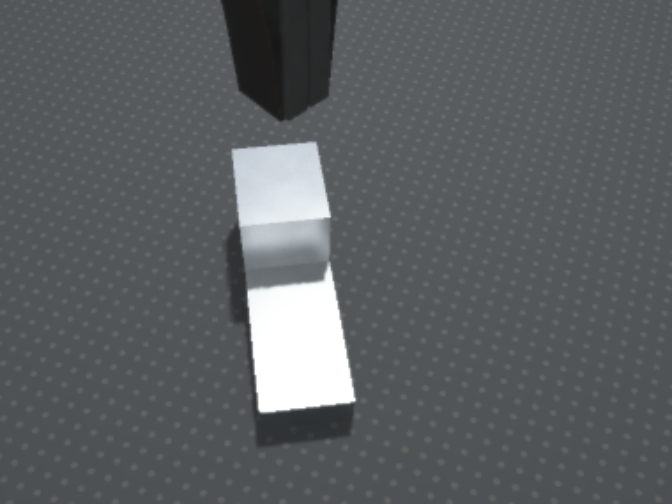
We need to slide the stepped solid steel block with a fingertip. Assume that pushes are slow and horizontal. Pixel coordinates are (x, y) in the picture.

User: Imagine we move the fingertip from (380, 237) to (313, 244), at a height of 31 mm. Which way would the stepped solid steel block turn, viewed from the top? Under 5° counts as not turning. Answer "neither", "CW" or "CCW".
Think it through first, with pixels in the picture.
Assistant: In the picture, it goes mostly left.
The center of mass is at (286, 259). Projected to the push's height, it's at (286, 245).
The push's line passes through the center of mass.
Pushing left, through the center of mass, slides it with almost no turn.
Answer: neither
